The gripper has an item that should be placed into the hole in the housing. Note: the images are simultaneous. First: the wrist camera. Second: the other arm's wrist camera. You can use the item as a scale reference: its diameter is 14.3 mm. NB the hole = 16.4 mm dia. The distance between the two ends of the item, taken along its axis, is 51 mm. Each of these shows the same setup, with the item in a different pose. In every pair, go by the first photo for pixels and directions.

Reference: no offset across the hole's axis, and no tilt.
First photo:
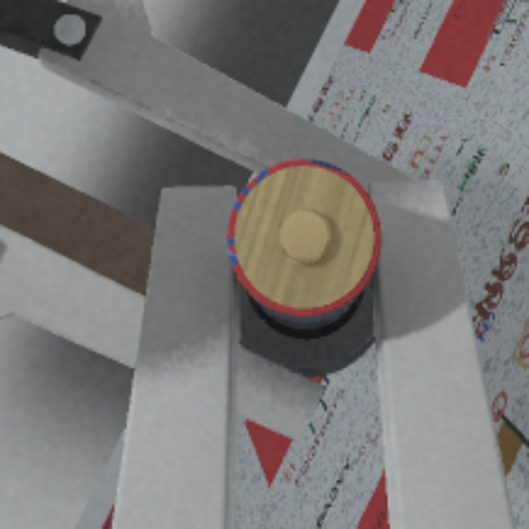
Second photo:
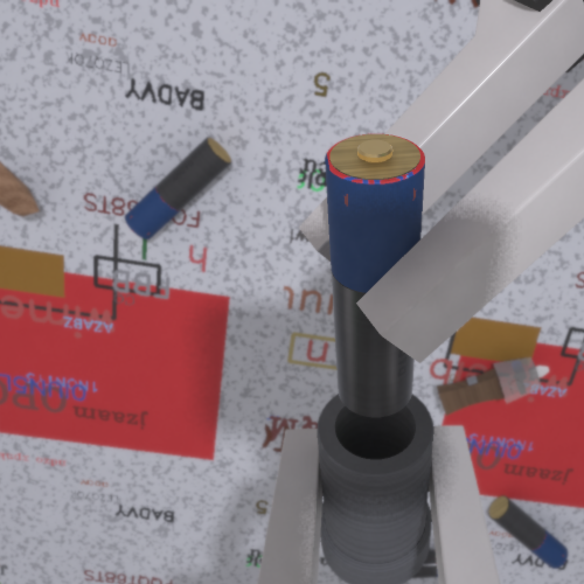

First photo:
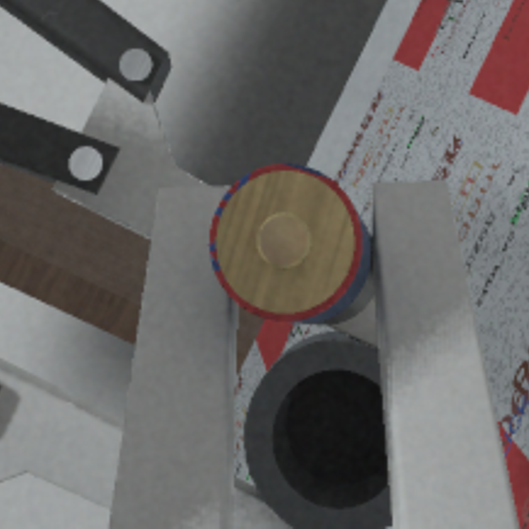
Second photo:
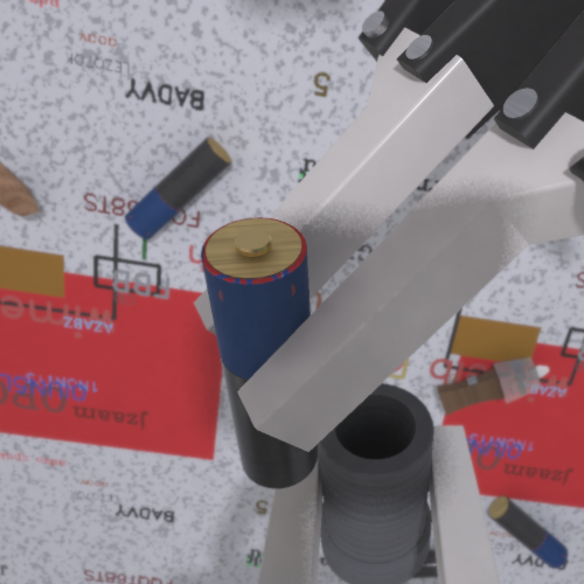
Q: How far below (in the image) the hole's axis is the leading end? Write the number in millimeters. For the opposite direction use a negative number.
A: -20.6
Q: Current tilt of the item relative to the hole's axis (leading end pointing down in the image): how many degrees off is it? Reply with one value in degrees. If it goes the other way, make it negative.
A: -1
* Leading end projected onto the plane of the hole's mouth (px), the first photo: (325, 268)

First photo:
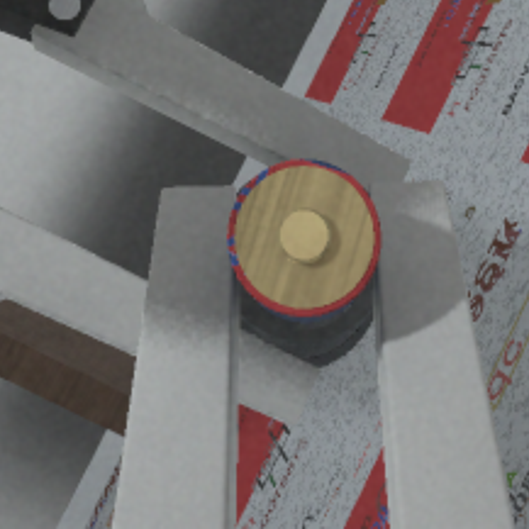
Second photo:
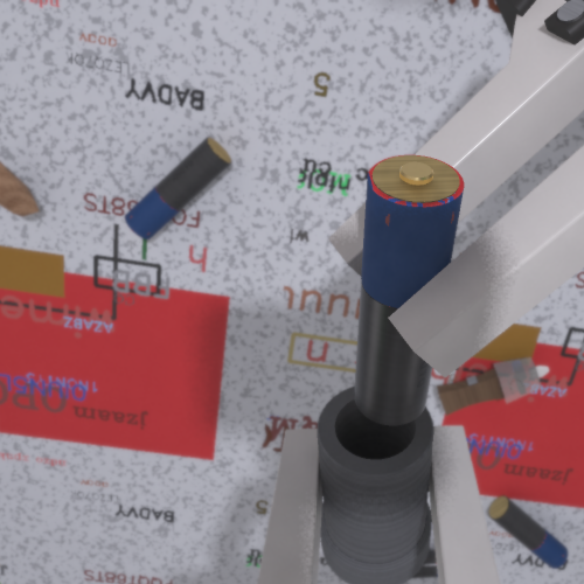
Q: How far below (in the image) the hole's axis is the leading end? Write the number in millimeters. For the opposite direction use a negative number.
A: 3.3
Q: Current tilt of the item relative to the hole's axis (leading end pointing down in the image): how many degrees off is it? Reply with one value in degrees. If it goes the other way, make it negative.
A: -3
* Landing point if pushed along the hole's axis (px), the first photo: (303, 276)

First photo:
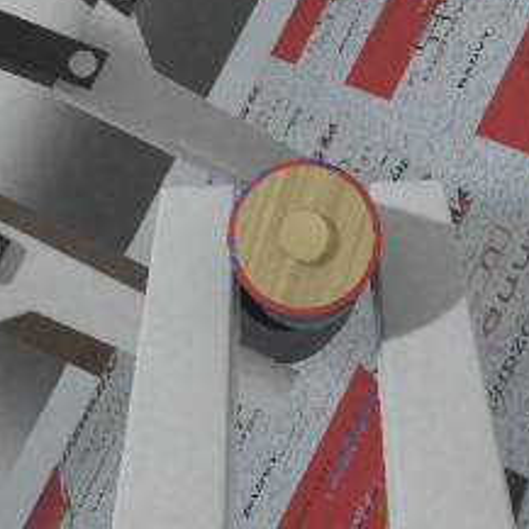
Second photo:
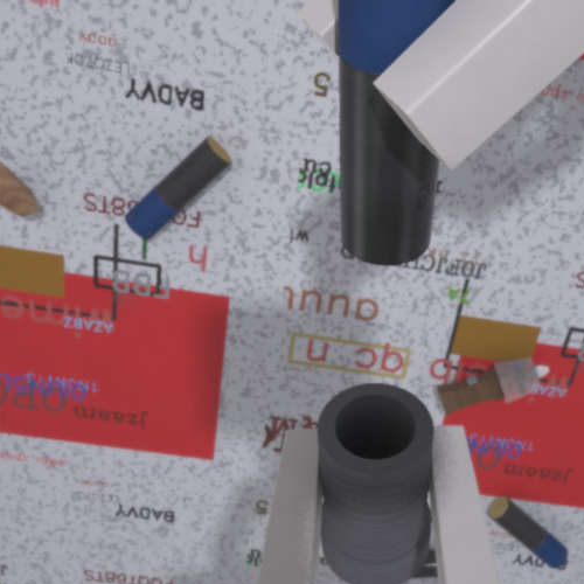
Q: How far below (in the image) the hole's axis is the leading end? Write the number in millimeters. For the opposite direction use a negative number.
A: 1.9
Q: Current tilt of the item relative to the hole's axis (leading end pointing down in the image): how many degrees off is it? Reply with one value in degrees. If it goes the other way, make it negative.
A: 0
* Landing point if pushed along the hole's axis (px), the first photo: (286, 289)
